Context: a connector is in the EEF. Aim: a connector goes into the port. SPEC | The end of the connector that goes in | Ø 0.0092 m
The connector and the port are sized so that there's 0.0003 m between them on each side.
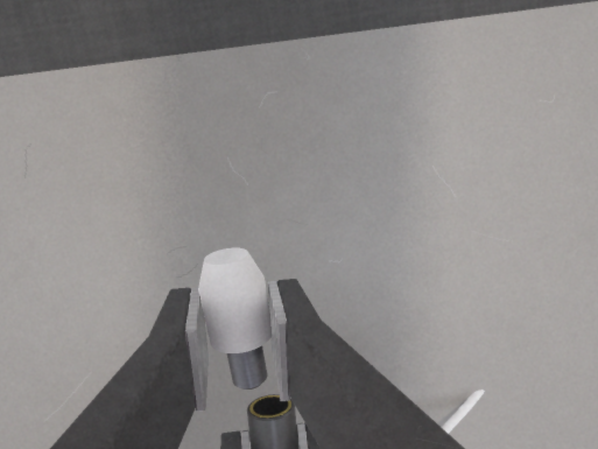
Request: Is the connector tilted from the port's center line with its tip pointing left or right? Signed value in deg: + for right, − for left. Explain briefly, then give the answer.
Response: Tip at (250, 381)
30 mm back along its center line: (230, 277)
If it were straight, that would be at (238, 271)
The difference has a component of 8.6 px left
At about 4.19 px/mm, that's 8.6 / 4.19 = 2.1 mm
Its back end leans asin(2.1 / 30) = 4° that way, so its tip points right
=> 4

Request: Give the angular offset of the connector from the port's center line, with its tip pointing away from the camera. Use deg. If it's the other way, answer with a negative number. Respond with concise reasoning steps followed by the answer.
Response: If it were straight, the connector would be seen about 63° from end-on
It's seen about 55° from end-on
Its back end leans 63 - 55 = 8° closer to the camera, so its tip points farther from the camera
=> 8

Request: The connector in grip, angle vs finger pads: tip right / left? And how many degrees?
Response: right, 6°

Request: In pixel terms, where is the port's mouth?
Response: (270, 406)

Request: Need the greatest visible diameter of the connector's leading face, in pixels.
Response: 25 px

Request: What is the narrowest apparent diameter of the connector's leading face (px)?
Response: 14 px

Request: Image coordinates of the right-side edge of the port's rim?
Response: (288, 403)

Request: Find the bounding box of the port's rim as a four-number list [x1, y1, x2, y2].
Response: [252, 396, 288, 415]

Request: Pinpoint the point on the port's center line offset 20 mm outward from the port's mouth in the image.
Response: (264, 337)

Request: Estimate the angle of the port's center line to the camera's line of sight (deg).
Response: 60°

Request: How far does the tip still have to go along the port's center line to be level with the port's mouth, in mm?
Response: 9.1 mm

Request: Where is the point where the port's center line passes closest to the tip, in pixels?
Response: (267, 375)

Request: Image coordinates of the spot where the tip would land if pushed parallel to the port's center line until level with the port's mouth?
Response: (254, 412)

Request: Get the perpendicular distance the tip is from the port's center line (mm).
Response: 5.1 mm
